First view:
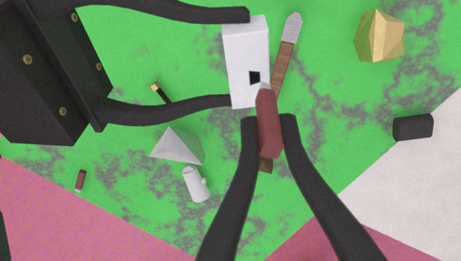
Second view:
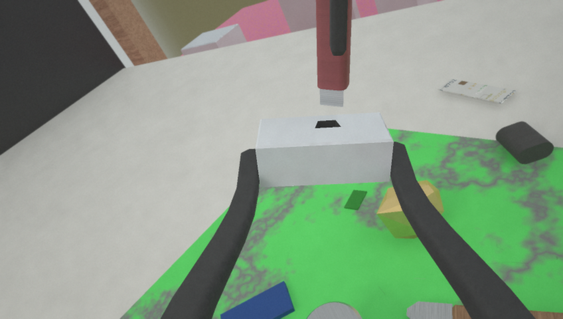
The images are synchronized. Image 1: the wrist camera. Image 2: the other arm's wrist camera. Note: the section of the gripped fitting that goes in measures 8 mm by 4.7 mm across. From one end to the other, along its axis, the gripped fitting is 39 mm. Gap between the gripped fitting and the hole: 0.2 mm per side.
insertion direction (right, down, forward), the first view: [-0.05, -0.71, 0.70]
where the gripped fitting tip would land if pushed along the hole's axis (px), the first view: (262, 80)
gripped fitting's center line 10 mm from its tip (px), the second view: (333, 75)
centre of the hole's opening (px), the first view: (254, 77)
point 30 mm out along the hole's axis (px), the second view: (326, 34)
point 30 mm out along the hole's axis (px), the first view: (262, 119)
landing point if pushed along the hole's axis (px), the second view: (333, 118)
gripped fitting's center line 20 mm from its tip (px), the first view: (267, 116)
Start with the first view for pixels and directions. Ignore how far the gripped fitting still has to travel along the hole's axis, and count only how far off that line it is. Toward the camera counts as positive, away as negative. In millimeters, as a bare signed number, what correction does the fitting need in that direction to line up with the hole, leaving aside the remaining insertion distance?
2.7
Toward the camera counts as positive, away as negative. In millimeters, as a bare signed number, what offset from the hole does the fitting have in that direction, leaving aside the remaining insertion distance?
-2.7
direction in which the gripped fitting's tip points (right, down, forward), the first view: [0.00, -0.71, 0.70]
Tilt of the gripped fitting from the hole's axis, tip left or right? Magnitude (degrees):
3 degrees right
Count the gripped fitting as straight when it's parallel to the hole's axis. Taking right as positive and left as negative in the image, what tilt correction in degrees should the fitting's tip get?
-3°
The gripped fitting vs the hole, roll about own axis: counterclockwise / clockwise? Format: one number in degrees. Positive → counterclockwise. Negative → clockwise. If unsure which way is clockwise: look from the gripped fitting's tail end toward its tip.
-19
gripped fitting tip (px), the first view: (263, 88)
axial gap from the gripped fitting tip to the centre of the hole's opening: 6.1 mm
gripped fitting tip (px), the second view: (333, 102)
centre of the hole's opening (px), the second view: (327, 123)
